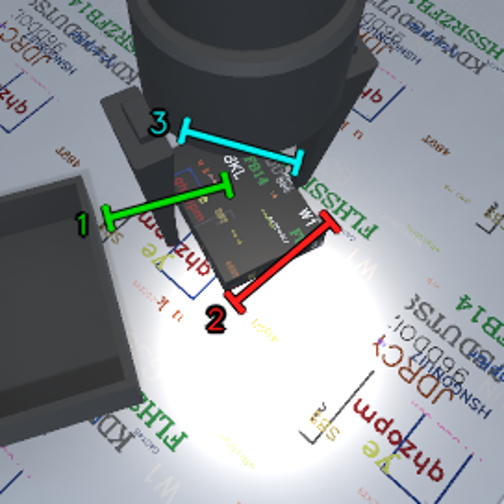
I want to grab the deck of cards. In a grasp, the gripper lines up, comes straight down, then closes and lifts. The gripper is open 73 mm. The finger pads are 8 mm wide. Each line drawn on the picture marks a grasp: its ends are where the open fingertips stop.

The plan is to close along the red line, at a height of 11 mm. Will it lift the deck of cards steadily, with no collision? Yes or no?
No
